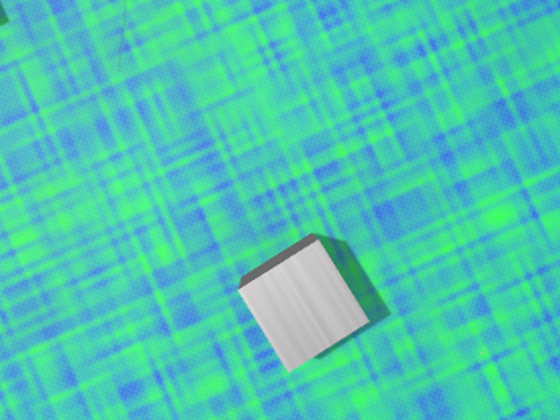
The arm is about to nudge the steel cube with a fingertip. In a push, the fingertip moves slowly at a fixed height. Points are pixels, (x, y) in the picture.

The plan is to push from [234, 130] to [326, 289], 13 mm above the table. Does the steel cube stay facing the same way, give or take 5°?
No.
